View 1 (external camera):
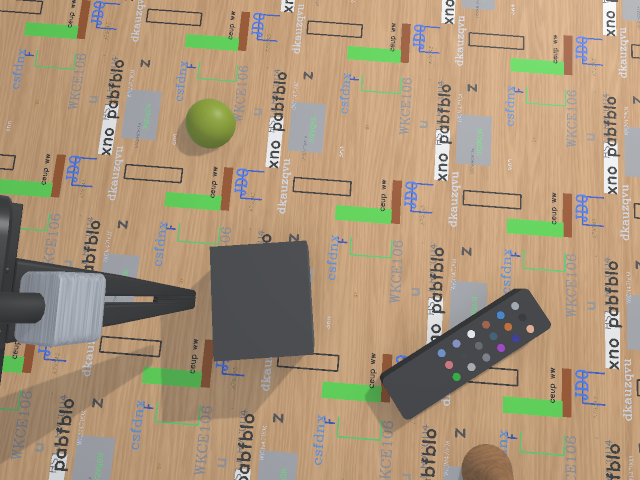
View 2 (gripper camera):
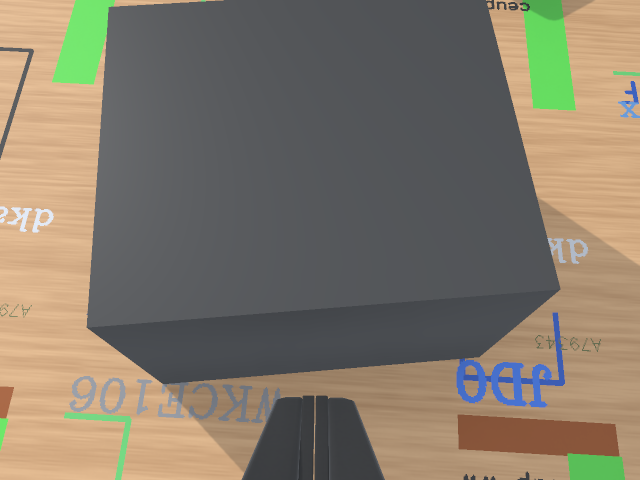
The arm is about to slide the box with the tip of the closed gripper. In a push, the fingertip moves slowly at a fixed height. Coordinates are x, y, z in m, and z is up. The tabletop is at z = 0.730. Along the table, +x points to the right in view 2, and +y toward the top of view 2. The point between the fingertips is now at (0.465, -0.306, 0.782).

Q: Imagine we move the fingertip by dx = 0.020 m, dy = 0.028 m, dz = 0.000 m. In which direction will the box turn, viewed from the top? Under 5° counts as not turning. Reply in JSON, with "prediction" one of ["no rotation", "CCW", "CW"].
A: {"prediction": "CCW"}

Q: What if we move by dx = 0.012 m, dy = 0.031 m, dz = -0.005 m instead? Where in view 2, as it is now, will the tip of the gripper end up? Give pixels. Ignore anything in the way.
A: (367, 268)

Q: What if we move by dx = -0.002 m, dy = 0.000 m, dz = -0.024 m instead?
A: (306, 423)

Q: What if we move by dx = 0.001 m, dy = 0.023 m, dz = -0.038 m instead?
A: (318, 337)
